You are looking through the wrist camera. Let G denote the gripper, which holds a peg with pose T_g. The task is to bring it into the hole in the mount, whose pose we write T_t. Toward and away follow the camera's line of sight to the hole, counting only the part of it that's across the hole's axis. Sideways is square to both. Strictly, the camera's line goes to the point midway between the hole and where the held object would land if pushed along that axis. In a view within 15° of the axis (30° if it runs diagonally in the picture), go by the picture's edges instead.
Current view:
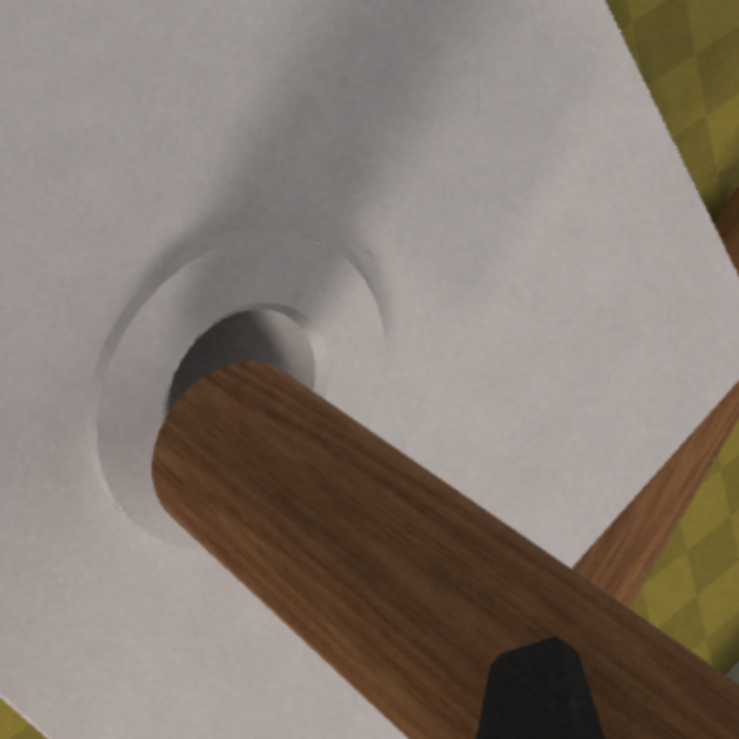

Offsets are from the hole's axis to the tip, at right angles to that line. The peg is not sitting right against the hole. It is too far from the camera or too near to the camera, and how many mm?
Too near to the camera, by 4 mm.
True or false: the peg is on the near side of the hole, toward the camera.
True
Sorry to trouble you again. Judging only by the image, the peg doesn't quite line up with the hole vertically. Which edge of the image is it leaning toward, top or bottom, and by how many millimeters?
Bottom, 5 mm
